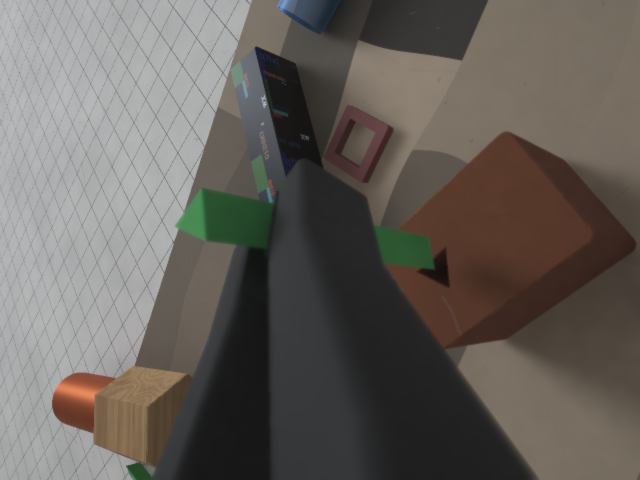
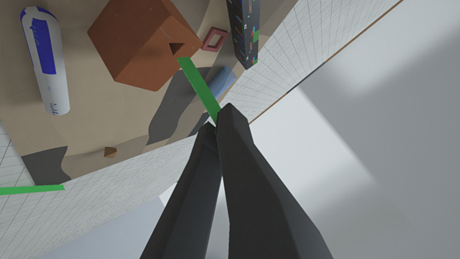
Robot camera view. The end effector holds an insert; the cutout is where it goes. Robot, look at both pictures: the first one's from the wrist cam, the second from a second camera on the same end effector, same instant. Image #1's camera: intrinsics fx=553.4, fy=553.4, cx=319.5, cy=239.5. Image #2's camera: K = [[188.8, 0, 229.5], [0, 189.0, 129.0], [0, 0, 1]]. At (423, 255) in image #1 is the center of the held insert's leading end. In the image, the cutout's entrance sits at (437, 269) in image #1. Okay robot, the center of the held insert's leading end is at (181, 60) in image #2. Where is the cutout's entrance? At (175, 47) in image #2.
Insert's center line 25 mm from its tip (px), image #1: (372, 247)
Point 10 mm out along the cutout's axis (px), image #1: (418, 268)
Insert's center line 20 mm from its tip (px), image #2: (196, 84)
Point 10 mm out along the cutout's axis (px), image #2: (183, 59)
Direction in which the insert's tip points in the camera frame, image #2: [-0.51, -0.84, 0.19]
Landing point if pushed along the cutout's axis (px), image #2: (176, 51)
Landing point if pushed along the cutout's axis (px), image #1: (437, 256)
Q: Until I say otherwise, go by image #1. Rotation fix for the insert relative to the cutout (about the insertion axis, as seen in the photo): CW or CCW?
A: CW
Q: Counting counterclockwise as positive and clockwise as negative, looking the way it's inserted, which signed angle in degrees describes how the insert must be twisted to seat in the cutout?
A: -6°
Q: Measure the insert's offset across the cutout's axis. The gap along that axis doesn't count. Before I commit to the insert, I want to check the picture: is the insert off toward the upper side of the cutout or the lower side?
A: It's off toward the upper side in the picture.
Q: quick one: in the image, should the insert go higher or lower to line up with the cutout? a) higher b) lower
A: b
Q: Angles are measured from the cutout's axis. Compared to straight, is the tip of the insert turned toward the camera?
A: No
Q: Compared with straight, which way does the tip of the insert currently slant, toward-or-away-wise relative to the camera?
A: Away from the camera
